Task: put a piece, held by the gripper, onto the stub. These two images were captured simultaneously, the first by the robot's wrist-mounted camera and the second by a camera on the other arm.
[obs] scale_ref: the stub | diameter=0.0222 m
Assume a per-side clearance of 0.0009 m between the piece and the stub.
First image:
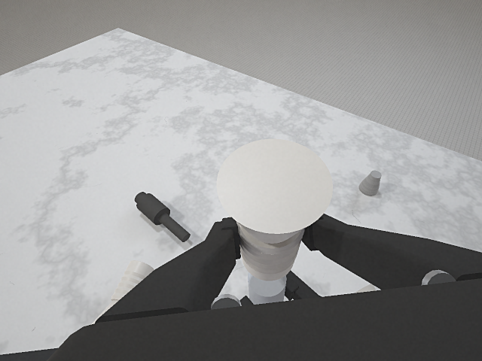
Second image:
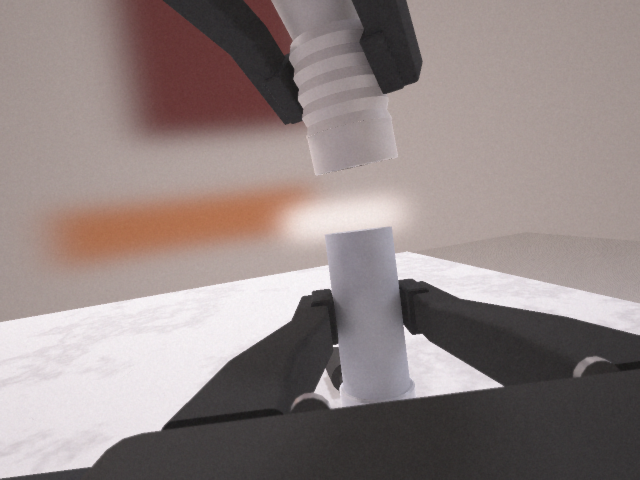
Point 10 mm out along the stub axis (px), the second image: (354, 200)
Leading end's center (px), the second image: (356, 166)
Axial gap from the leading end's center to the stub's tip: 0.0212 m
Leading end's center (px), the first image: (268, 254)
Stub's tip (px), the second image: (357, 230)
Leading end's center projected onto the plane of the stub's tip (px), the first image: (267, 272)
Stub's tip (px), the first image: (266, 277)
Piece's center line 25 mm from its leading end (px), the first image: (269, 234)

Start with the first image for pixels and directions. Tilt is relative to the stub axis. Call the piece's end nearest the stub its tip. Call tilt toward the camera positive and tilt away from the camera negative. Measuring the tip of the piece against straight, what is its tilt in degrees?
-9°

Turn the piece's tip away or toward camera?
toward
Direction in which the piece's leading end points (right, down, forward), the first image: [0.05, 0.58, 0.81]
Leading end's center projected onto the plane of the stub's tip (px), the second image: (363, 229)
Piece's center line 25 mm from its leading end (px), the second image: (340, 89)

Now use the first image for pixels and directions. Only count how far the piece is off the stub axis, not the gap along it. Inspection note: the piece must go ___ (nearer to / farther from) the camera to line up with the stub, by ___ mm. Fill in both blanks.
Nearer to, 2.9 mm
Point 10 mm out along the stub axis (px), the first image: (267, 269)

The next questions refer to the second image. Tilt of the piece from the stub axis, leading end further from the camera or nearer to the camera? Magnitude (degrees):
8° further
